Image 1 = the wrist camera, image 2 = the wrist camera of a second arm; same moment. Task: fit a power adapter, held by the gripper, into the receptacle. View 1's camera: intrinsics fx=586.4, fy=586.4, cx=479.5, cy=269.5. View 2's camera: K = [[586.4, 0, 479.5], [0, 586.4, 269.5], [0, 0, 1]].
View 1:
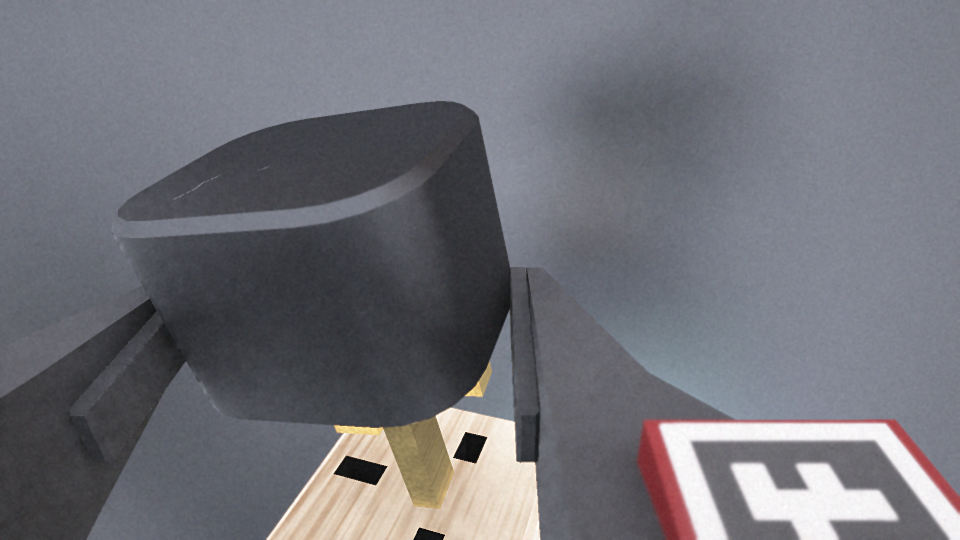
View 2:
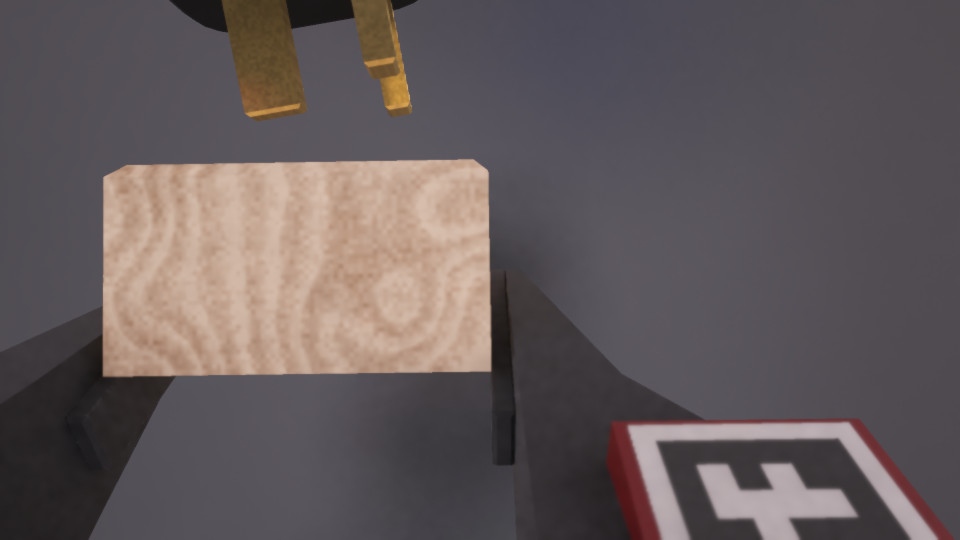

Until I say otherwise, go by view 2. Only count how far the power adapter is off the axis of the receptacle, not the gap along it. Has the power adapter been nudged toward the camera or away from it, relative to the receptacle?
Toward it
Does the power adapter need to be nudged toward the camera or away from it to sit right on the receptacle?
Away from it
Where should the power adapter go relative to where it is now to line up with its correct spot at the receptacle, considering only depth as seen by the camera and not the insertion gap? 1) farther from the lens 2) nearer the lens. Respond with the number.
1
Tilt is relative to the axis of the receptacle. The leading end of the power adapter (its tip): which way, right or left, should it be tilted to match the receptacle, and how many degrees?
Left, 11°
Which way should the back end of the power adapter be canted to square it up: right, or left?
It should be canted right.
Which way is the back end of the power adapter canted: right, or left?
It's canted left.
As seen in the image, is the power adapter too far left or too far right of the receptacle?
Too far right
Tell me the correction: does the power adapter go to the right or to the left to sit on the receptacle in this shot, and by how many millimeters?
To the left, 2.2 millimeters
